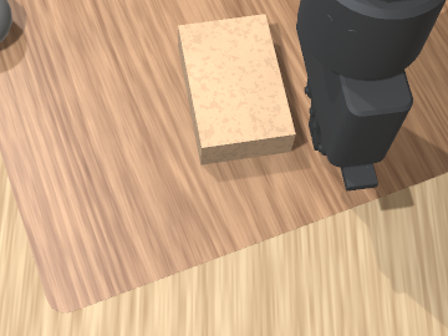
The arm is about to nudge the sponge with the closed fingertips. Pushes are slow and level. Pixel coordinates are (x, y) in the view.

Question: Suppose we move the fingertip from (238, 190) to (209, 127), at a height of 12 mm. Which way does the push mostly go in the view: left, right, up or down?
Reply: up

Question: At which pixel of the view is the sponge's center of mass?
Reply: (233, 88)

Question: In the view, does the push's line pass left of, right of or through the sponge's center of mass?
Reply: Left of it

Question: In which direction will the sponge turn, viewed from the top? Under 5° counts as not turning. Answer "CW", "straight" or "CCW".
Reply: CW
